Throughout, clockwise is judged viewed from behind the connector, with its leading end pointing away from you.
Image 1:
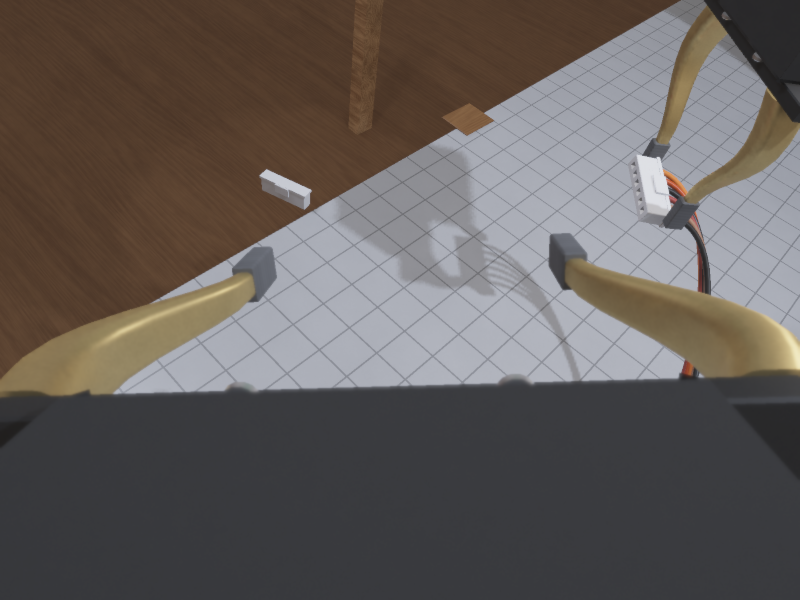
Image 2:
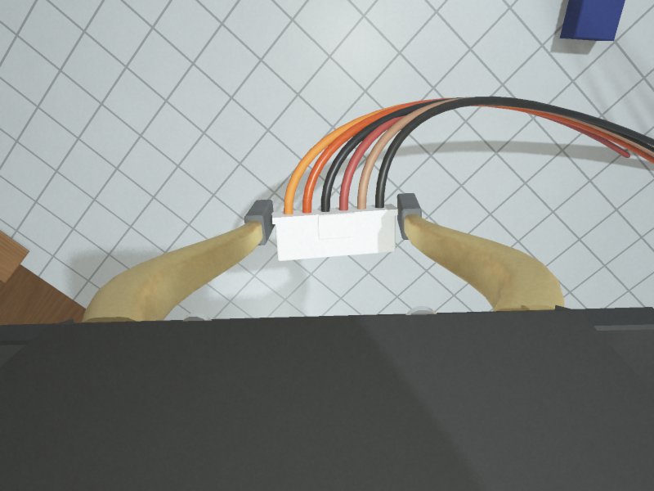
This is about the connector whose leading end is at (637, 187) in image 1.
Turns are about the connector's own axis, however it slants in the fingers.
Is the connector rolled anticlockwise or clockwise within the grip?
Anticlockwise
